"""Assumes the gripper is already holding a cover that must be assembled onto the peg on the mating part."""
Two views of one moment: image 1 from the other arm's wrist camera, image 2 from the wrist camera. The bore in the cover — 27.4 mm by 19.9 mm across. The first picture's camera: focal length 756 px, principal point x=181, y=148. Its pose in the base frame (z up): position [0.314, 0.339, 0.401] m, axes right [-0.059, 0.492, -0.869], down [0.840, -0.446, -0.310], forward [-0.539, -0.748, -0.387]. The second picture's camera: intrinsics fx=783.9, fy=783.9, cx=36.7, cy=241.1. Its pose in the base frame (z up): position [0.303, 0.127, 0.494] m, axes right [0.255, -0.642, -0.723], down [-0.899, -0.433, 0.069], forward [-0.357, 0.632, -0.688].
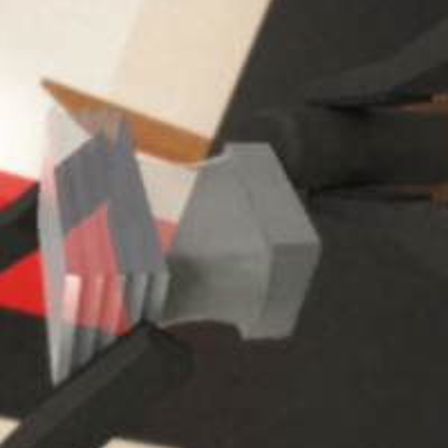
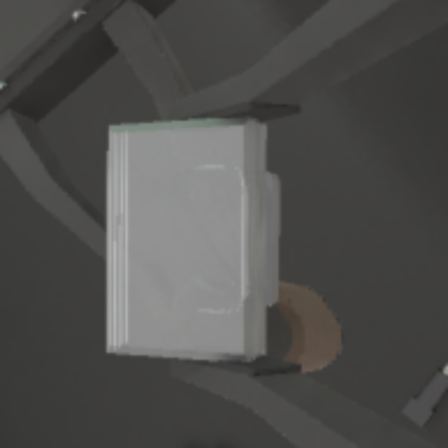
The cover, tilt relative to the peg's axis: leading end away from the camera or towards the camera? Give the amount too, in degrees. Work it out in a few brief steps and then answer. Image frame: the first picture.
If it were straight, the cover would be seen about 60° from end-on
It's seen about 67° from end-on
Its rear end leans 67 - 60 = 7° away from the camera, so its leading end points towards the camera
Final answer: Towards, 7°
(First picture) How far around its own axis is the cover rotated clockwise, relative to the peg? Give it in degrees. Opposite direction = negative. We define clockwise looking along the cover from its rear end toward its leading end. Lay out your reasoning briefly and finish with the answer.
Across its leading end, its midline runs from x=264, y=280 to x=293, y=188
Matched to the peg, that would run from x=277, y=297 to x=279, y=174
So it's rolled about 35° clockwise
Final answer: 35
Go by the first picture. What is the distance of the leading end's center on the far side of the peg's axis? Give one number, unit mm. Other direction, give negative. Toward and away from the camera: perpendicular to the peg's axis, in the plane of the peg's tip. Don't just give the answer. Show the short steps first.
The first picture: leading end at x=278, y=236, peg at x=261, y=147
The second picture: leading end at x=228, y=238, peg at x=208, y=324
Let g be the gap along the axis, d the offset away from the first picture's camera, and s the offset downward in the first picture
s ≈ 19.1 mm
In the first picture it looks -3.4 mm out along the axis: 0.87 g + 0.48 d - 0.03 s = -3.4
In the second picture it looks -22.4 mm across the axis (down is positive): 0.78 d - 0.62 s = -22.4
Solving: g = 4.2 mm, d = -13.5 mm
Final answer: -13.5
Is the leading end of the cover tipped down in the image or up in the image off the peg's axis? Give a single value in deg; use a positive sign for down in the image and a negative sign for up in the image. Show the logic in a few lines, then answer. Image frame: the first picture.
Leading end at x=278, y=236
30 mm back along its center line: x=136, y=239
If it were straight, that would be at x=141, y=243
The difference has a component of 2.6 px up in the image
At about 5.2 px/mm, that's 2.6 / 5.2 = 0.5 mm
Its rear end leans asin(0.5 / 30) = 1° that way, so its leading end points down in the image
Final answer: 1
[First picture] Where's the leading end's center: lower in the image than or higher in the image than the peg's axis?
Lower
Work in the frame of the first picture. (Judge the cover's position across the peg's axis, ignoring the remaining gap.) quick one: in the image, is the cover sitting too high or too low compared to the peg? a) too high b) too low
b
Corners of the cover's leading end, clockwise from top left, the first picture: x=268, y=139, x=324, y=245, x=289, y=340, x=243, y=228
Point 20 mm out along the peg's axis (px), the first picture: x=180, y=147
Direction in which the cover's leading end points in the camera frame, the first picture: [0.96, 0.01, 0.27]
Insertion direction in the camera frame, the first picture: [0.92, 0.00, 0.39]
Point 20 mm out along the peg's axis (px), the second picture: x=181, y=323
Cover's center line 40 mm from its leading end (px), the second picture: x=184, y=239
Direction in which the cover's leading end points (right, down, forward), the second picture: [0.46, -0.01, 0.89]
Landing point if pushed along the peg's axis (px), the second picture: x=233, y=240
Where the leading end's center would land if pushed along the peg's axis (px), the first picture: x=296, y=235
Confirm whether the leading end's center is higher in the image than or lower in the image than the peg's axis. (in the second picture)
Higher
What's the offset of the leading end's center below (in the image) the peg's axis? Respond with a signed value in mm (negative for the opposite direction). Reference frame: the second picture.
-23.1
